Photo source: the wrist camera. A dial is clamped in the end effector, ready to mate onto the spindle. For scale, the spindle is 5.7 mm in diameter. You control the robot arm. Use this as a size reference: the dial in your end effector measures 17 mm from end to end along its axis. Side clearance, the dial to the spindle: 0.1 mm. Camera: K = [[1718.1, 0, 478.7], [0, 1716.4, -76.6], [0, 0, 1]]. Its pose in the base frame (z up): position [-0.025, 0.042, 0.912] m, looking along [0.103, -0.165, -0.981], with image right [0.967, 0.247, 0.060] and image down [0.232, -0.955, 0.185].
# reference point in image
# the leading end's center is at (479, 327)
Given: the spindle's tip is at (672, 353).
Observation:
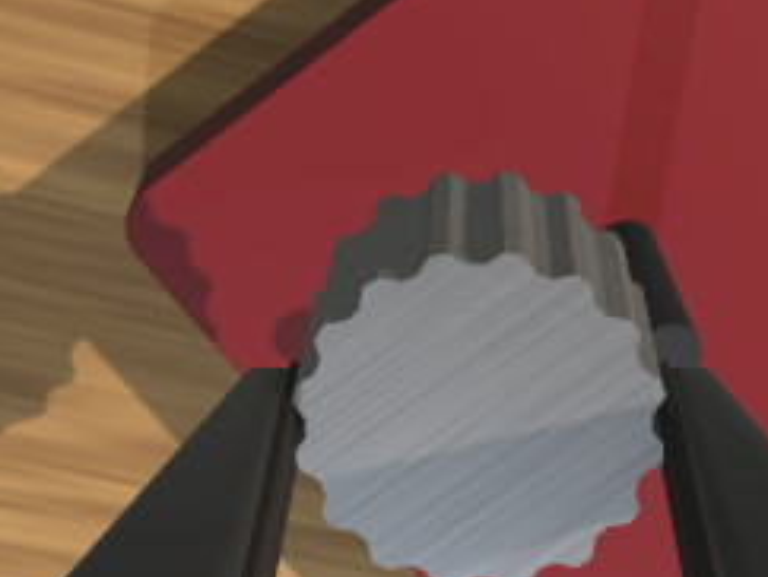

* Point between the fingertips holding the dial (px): (479, 397)
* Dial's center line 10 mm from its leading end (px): (479, 381)
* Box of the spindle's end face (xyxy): [641, 324, 702, 381]
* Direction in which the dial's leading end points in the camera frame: [0.00, -0.23, 0.97]
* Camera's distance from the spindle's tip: 16.6 cm
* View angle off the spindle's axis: 26 deg
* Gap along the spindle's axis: 3.1 mm
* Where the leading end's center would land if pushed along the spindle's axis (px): (477, 313)
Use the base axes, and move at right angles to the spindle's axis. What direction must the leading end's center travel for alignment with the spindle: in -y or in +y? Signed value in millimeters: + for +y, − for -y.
0.2
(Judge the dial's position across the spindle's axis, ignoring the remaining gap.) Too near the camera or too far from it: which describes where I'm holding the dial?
Too near the camera.
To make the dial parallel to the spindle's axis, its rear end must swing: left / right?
Right
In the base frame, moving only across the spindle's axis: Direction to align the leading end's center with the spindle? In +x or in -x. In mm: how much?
+x, 18.7 mm
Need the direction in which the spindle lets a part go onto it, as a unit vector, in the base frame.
[0.00, 0.00, -1.00]
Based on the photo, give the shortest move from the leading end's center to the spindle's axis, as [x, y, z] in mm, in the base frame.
[18.7, 0.2, 0.0]
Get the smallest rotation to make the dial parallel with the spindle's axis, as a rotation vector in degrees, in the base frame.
[-3, 3, 0]
